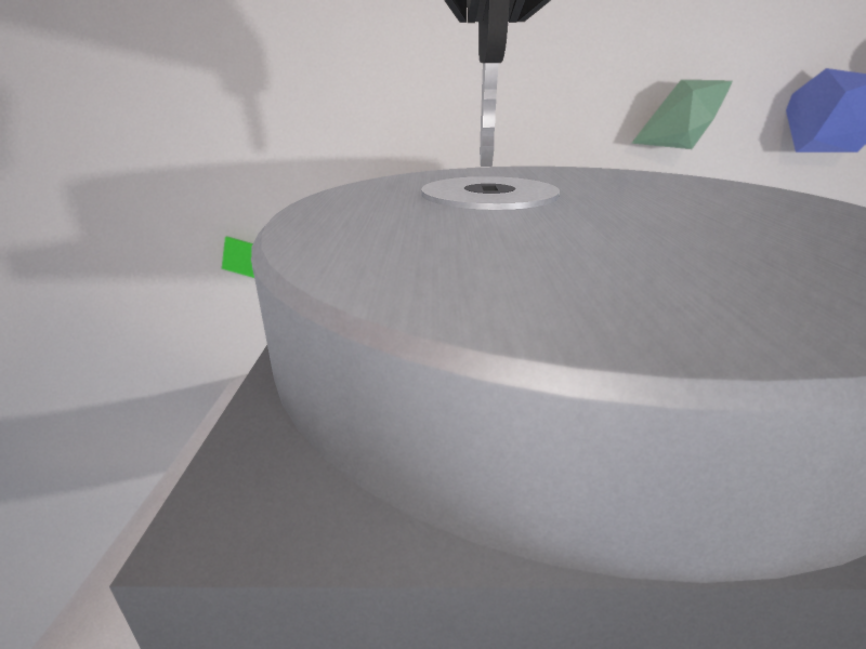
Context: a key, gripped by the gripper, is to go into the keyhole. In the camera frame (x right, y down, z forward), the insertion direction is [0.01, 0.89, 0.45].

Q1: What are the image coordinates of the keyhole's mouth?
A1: (489, 188)
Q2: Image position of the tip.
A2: (486, 165)
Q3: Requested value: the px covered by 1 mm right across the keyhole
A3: 4.3
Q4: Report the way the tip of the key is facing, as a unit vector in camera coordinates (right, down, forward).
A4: [0.02, 0.87, 0.50]
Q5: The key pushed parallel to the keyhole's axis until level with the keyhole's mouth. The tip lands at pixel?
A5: (485, 185)
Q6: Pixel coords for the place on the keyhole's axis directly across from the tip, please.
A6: (490, 168)
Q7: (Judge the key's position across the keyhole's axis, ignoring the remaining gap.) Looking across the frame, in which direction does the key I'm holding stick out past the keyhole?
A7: To the left.
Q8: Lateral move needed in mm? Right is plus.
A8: 1.1 mm
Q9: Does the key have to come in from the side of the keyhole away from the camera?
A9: Yes
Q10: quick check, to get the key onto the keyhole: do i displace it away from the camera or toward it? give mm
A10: toward the camera, 3.6 mm
